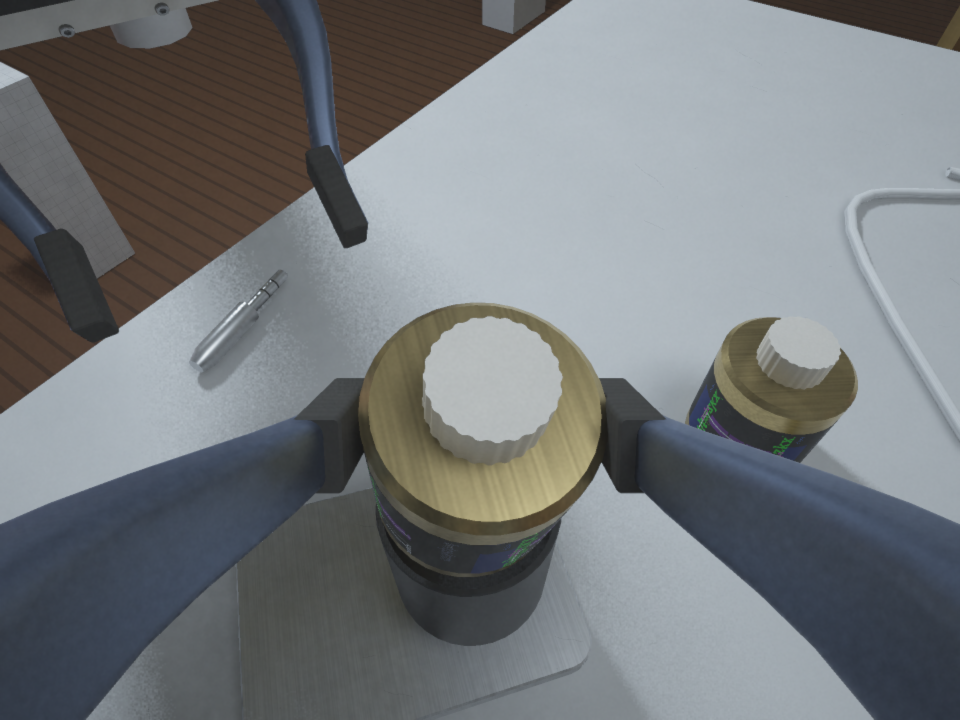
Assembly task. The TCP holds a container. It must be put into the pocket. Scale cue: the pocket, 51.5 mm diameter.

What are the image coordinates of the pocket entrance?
(468, 500)
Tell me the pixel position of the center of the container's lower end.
(466, 484)
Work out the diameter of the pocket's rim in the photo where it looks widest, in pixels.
174 px
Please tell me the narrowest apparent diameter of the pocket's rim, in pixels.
162 px
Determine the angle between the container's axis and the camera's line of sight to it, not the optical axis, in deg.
16°
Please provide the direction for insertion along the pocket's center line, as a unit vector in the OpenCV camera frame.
[0.00, 0.61, 0.79]
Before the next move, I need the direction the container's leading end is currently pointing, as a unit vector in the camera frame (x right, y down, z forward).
[-0.09, 0.46, 0.88]
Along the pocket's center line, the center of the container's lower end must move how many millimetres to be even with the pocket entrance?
16.3 mm
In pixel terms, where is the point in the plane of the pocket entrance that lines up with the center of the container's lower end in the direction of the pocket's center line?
(467, 509)
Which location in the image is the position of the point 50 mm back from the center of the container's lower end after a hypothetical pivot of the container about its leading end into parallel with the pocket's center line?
(461, 375)
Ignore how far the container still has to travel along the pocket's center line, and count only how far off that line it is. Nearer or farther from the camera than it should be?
nearer
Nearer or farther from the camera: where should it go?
farther
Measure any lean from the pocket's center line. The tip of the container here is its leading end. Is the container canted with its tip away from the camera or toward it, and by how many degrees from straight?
Tip away from the camera, 10°
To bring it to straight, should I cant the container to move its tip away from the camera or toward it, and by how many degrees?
Tip toward the camera, 10°
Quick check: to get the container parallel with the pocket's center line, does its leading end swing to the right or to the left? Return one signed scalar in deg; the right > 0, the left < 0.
5
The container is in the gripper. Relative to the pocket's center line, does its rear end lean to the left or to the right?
right
